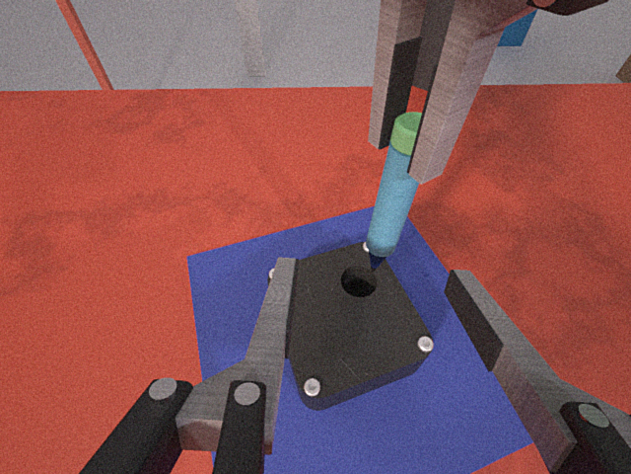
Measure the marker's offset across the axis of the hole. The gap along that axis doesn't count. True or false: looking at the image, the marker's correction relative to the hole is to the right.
False
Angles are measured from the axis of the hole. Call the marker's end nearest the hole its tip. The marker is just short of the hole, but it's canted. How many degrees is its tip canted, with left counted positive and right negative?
+2°
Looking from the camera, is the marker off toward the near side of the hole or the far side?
Far side
